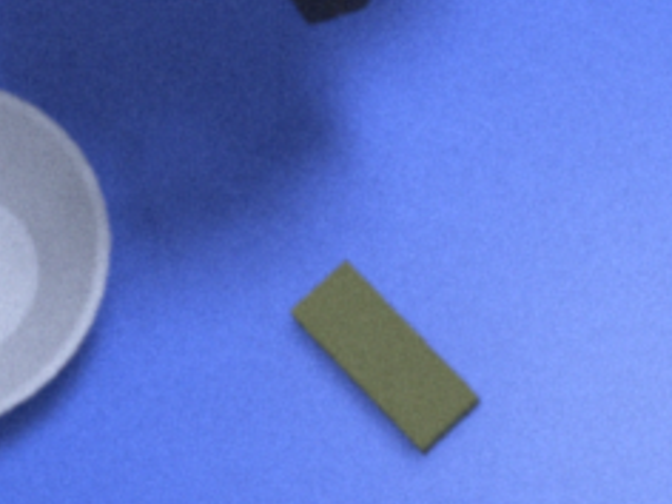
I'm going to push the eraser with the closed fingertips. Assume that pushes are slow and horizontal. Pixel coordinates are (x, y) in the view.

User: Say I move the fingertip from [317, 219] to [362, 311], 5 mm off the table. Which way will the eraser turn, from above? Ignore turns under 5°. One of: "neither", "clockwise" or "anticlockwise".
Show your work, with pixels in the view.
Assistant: In the view, it goes mostly down.
The center of mass is at [385, 357].
The push's line passes through the center of mass.
Pushing down, through the center of mass, slides it with almost no turn.
Answer: neither
